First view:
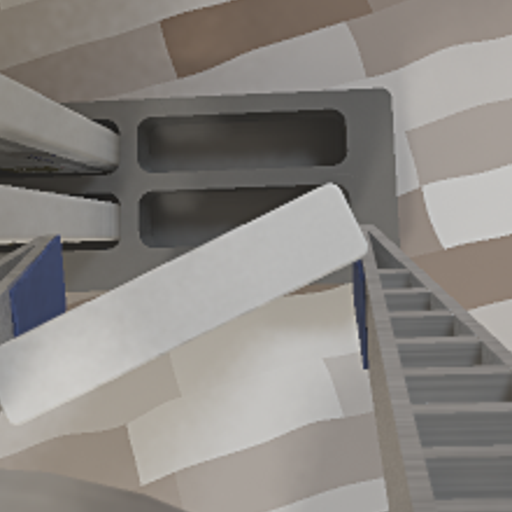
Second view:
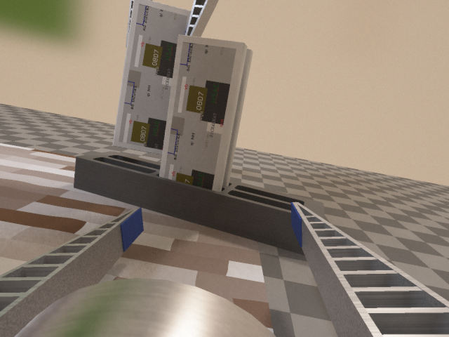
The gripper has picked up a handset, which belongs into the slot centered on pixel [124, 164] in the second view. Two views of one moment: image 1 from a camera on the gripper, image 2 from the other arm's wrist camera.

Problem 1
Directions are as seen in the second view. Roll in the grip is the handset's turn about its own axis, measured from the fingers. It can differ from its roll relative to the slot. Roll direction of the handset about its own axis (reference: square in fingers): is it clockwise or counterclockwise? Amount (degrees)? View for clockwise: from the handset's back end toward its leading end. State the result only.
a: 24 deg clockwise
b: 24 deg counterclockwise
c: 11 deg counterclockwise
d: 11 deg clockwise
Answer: b
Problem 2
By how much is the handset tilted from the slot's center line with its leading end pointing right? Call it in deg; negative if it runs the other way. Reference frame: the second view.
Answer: -2
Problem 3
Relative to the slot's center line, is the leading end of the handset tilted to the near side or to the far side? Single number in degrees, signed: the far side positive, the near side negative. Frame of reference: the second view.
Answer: -1
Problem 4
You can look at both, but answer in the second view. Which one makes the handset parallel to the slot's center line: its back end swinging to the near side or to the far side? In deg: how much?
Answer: near side, 1 deg
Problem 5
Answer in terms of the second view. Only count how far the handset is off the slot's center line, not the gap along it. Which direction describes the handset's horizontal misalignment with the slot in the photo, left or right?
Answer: Right
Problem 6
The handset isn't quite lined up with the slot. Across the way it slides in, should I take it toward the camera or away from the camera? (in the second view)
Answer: toward
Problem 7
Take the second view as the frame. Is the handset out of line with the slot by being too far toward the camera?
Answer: No
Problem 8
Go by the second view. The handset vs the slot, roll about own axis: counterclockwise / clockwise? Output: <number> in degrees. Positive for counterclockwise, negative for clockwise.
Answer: +24
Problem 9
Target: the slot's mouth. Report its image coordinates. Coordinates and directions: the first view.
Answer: (241, 141)
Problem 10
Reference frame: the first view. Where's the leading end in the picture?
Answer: (254, 251)
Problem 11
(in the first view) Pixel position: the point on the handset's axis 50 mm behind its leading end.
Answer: (235, 264)
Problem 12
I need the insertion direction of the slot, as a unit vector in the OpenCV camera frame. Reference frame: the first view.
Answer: [0.08, 0.12, 0.99]
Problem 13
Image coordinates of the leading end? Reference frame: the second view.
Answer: (141, 150)
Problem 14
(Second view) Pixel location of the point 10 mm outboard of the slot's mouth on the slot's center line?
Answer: (125, 153)
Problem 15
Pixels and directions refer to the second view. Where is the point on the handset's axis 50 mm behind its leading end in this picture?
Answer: (149, 98)
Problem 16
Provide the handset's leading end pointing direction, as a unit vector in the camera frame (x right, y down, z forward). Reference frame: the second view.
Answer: [-0.20, 0.96, 0.17]
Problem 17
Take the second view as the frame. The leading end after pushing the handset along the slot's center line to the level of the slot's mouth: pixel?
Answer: (140, 160)
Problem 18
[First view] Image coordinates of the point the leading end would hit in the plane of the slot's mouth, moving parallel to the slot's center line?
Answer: (256, 251)
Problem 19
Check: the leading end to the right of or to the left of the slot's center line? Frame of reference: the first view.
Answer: right
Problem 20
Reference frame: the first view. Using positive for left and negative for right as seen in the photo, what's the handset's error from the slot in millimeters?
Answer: -4.2 mm
